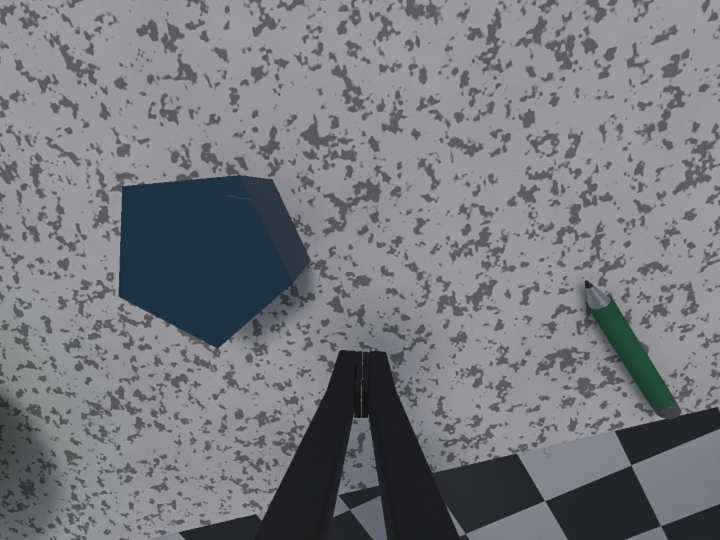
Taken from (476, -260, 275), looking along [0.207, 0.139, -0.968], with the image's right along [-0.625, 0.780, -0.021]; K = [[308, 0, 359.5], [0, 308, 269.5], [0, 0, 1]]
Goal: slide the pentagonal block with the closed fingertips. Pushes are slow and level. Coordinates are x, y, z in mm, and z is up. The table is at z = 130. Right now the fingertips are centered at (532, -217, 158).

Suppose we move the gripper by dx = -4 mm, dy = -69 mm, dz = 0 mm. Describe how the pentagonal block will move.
It slides, and turns counterclockwise by about 10° (seen from above).

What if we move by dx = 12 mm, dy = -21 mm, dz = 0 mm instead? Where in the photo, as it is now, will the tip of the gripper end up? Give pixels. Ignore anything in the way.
(306, 353)

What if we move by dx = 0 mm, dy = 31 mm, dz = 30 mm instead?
(430, 460)

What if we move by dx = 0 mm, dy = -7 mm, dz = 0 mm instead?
(348, 352)

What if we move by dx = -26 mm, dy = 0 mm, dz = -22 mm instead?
(397, 299)
